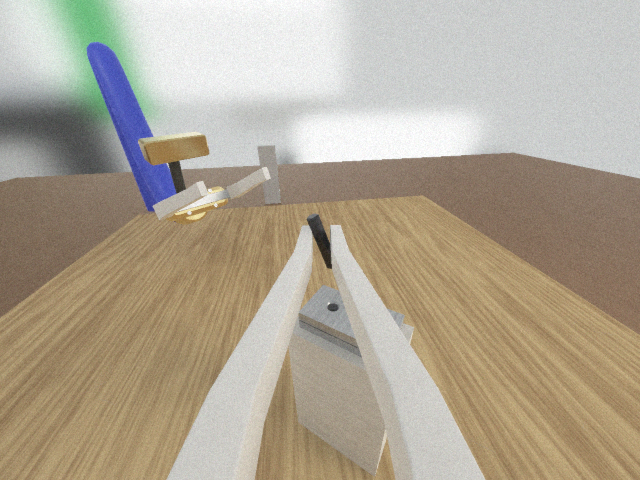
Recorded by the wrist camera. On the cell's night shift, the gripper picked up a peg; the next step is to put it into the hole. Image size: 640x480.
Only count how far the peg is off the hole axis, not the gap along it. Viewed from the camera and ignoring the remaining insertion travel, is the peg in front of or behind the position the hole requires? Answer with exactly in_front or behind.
behind
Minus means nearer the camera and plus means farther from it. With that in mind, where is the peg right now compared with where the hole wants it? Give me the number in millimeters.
+3 mm
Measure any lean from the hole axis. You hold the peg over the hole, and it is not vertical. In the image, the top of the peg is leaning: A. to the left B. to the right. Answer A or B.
A
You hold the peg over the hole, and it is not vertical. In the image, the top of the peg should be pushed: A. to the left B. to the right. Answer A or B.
B
